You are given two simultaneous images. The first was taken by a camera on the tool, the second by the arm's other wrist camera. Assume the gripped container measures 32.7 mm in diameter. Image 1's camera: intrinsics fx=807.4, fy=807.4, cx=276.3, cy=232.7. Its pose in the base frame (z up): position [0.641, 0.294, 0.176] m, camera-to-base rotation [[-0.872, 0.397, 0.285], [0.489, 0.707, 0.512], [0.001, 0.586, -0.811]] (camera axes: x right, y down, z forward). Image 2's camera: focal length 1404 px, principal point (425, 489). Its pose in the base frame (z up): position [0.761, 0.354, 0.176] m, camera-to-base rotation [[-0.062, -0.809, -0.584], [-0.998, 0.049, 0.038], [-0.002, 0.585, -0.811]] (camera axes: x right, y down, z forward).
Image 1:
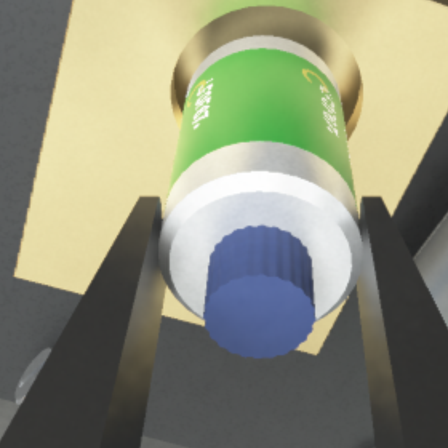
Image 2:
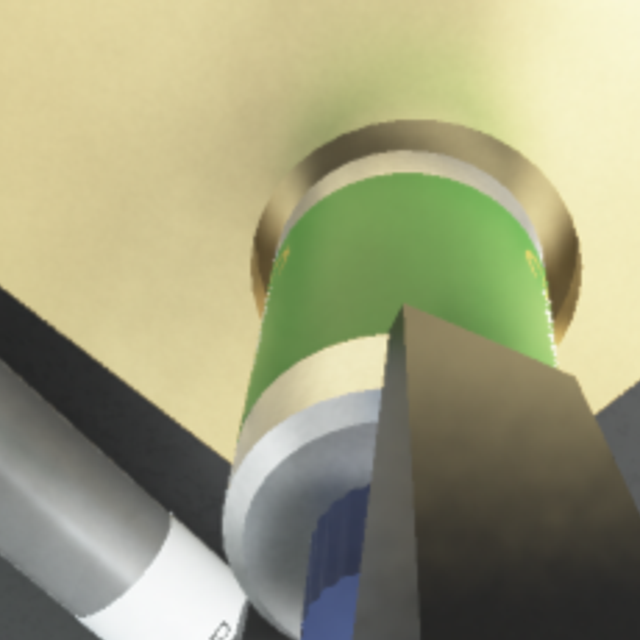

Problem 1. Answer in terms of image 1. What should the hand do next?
It's lined up and straight, so slide it straight in.
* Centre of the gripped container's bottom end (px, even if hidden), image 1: (263, 104)
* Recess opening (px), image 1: (266, 99)
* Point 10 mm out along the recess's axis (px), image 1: (266, 121)
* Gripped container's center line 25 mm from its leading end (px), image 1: (262, 166)
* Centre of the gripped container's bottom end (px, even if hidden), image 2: (409, 270)
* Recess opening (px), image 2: (416, 278)
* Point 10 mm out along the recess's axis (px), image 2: (415, 318)
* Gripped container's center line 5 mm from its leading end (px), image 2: (409, 290)
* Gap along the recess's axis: 0.02 cm
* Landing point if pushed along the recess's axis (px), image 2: (409, 270)
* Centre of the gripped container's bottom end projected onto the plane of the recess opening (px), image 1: (263, 104)
